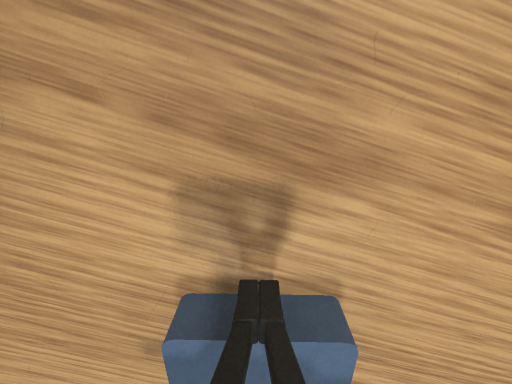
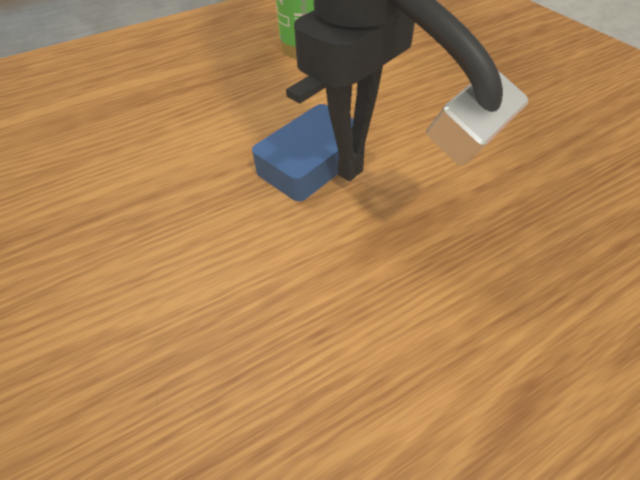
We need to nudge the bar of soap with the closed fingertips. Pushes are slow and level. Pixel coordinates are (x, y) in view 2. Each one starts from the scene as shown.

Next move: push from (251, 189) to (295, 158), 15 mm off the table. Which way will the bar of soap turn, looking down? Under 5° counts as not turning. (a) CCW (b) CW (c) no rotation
c

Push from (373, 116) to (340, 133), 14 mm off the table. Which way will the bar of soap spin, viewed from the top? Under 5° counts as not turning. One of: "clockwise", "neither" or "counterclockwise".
neither

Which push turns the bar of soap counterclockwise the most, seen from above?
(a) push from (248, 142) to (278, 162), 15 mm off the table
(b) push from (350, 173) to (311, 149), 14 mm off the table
(a)
